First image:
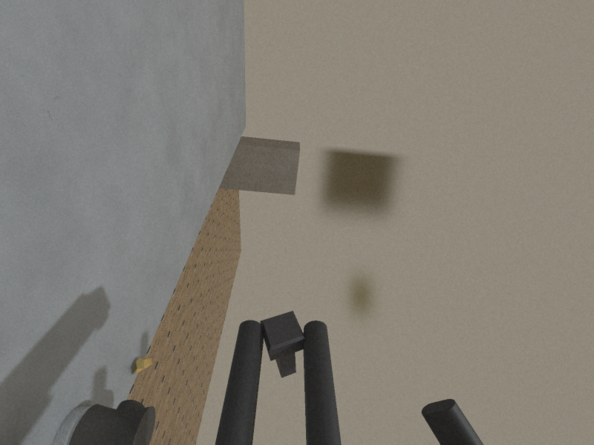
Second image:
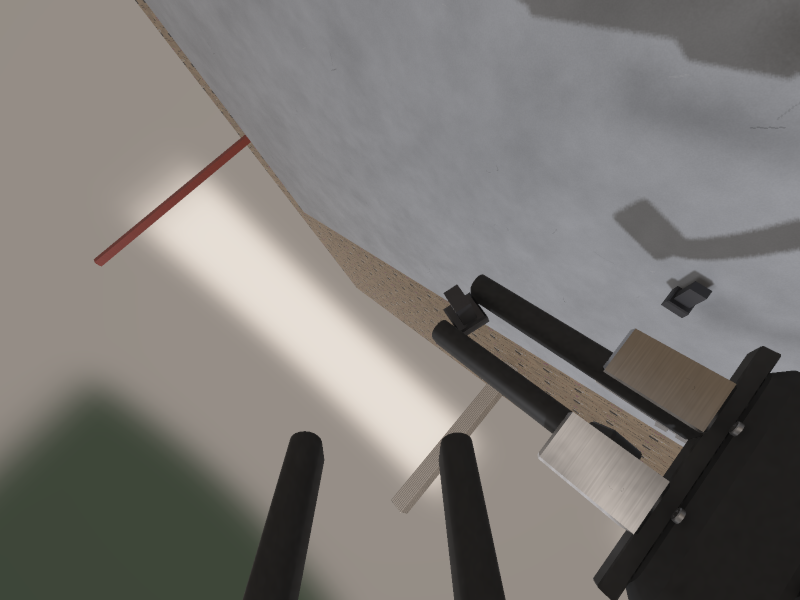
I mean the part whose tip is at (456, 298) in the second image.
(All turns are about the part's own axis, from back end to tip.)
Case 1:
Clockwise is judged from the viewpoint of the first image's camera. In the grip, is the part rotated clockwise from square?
No
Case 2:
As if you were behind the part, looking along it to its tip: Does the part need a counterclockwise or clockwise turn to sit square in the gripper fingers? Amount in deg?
20° clockwise
